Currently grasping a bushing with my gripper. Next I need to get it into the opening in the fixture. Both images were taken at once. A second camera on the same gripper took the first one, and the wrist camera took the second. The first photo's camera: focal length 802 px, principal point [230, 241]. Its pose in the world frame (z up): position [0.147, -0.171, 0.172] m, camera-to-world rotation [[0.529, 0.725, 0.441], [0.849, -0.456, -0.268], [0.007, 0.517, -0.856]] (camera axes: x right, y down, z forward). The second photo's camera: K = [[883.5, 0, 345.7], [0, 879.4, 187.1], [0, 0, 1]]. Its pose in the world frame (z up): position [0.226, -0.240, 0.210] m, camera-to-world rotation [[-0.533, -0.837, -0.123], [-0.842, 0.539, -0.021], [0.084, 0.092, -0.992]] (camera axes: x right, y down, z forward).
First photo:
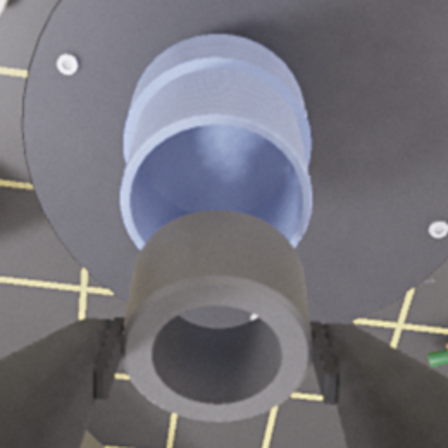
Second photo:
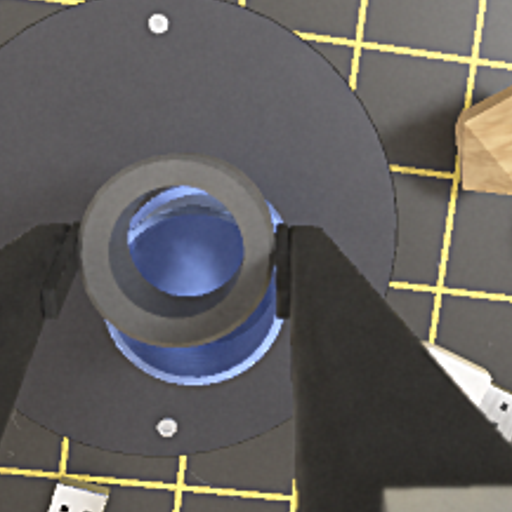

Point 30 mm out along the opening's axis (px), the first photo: [214, 303]
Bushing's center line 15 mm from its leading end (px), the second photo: [179, 248]
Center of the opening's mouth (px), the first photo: [216, 205]
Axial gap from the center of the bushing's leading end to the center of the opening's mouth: 0.007 m
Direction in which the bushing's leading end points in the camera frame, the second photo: [-0.09, -0.05, 0.99]
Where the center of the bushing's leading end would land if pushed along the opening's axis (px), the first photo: [218, 262]
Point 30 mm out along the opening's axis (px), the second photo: [177, 338]
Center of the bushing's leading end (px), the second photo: [187, 238]
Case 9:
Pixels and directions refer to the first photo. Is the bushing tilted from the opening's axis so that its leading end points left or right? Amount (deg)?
0 degrees
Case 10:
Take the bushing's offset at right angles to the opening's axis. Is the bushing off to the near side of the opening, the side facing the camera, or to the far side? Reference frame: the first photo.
far
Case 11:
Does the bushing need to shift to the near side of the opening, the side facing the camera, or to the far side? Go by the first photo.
near
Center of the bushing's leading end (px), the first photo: [218, 283]
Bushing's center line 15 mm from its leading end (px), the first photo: [217, 337]
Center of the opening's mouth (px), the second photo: [194, 296]
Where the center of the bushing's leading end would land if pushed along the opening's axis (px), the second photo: [191, 232]
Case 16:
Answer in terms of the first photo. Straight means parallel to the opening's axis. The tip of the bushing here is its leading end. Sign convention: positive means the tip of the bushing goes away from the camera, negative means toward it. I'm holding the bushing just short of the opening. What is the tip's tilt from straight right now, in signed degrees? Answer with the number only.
-2
